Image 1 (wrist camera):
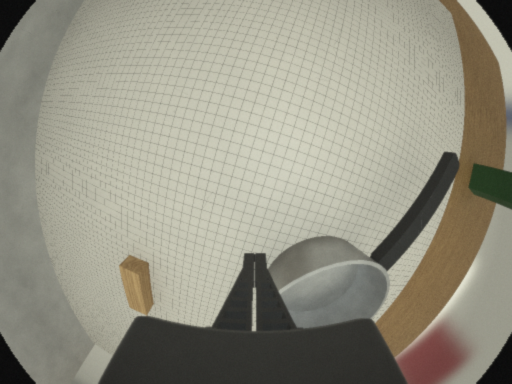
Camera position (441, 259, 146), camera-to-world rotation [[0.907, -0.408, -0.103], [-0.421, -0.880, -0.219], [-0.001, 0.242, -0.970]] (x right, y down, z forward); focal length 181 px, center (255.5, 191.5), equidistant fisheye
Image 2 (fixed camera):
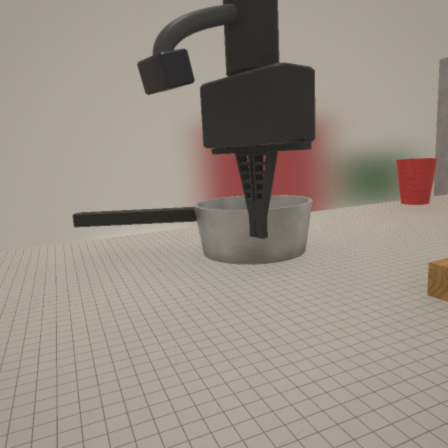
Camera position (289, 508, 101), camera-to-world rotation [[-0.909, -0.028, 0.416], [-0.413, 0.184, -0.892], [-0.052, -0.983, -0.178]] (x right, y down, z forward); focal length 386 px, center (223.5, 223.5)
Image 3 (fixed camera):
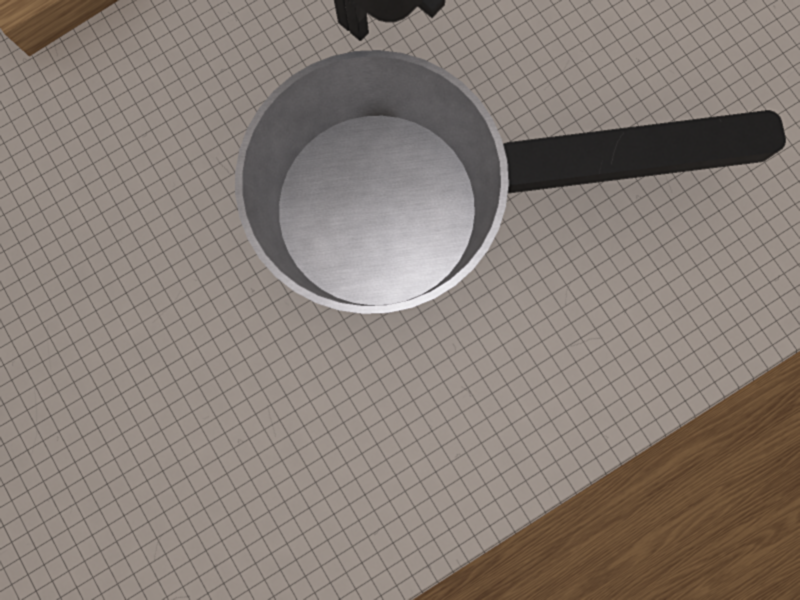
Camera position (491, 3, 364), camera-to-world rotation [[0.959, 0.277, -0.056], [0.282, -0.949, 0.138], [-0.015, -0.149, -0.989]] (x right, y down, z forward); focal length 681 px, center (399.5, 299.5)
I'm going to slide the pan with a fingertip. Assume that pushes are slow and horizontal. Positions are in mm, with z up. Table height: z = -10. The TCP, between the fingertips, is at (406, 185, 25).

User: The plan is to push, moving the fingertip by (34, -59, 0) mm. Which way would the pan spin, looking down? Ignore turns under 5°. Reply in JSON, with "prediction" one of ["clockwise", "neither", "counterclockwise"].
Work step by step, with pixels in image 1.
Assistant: The push goes from (254, 256) to (315, 287).
In image 1, it goes mostly right.
The center of mass is at (326, 286). Projected to the push's height, it's at (330, 295).
The push's line passes through the center of mass.
Pushing right, through the center of mass, slides it with almost no turn.
Answer: {"prediction": "neither"}
